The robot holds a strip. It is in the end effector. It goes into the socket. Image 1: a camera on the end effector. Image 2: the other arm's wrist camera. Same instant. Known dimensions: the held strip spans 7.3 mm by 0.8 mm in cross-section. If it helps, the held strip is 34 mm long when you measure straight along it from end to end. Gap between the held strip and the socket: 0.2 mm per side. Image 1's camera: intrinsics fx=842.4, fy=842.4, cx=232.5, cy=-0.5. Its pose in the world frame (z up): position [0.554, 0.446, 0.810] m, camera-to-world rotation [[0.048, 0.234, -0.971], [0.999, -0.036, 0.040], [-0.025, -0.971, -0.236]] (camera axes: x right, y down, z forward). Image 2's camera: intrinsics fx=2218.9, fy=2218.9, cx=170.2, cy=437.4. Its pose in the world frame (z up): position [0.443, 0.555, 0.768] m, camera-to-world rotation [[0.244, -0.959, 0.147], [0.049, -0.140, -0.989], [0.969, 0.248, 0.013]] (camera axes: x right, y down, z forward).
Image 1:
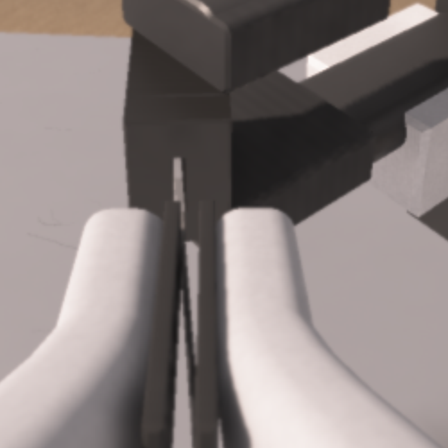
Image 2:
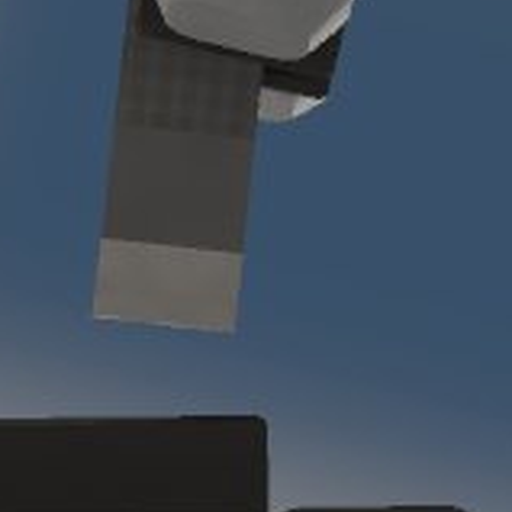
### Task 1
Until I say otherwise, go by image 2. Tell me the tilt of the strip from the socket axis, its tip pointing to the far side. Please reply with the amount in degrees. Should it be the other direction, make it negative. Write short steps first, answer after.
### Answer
Tip at (163, 323)
10 mm back along its center line: (184, 133)
If it were straight, that would be at (160, 134)
The difference has a component of 2.6 px to the near side
At about 5.32 px/mm, that's 2.6 / 5.32 = 0.5 mm
Its back end leans asin(0.5 / 10) = 3° that way, so its tip points to the far side
Final answer: 3
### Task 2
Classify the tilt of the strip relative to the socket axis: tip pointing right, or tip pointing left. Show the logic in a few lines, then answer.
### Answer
Tip at (163, 323)
10 mm back along its center line: (184, 133)
If it were straight, that would be at (160, 134)
The difference has a component of 24.1 px right
At about 19.28 px/mm, that's 24.1 / 19.28 = 1.2 mm
Its back end leans asin(1.2 / 10) = 7° that way, so its tip points left
Final answer: left
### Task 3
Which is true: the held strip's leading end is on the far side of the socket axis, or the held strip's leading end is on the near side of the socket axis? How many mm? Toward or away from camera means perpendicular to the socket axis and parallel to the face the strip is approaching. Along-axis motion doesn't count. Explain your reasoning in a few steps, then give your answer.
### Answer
Image 2: tip at (163, 323), socket at (67, 435)
Image 1: tip at (177, 185), socket at (179, 185)
Let g be the gap along the axis, d the offset away from image 2's camera, and s the offset to the right in image 2
s ≈ 4.9 mm
In image 2 it looks 5.7 mm out along the axis: 0.99 g - 0.14 d = 5.7
In image 1 it looks -0.2 mm across the axis (right is positive): -1.0 d - 0.02 s = -0.2
Solving: g = 5.8 mm, d = 0.1 mm
Final answer: 0.1 mm to the far side
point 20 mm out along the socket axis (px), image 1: (178, 317)
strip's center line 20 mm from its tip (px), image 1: (186, 309)
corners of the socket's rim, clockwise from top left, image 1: (173, 161), (183, 160), (184, 209), (175, 209)
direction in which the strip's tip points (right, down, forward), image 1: [-0.10, -0.36, 0.93]
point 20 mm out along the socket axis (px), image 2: (63, 55)
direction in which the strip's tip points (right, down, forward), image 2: [-0.11, 0.99, -0.09]
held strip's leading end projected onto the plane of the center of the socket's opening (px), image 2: (165, 434)
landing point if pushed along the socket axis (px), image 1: (177, 153)
